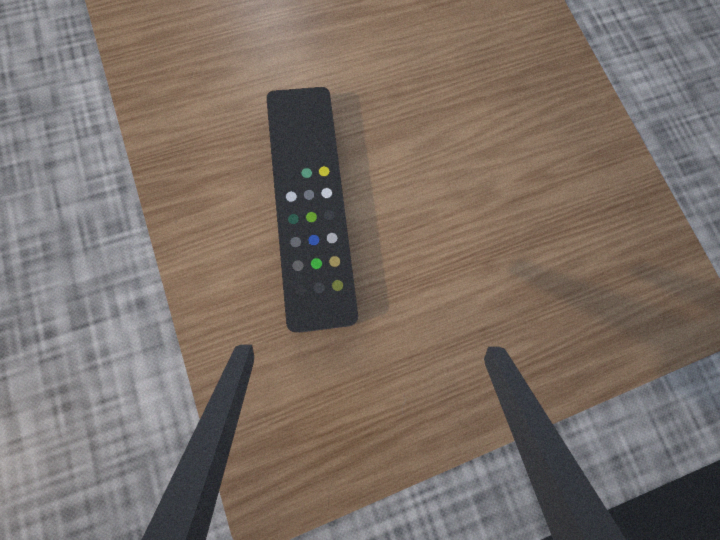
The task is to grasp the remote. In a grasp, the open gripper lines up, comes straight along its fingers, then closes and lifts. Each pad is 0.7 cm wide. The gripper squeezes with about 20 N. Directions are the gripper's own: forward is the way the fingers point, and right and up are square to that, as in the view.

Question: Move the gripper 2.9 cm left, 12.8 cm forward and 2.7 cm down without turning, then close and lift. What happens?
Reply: It's held firmly, and lifts cleanly.

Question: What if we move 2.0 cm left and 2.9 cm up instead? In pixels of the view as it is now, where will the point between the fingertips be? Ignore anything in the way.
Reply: [308, 282]

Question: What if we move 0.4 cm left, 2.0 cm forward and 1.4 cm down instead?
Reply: [356, 340]
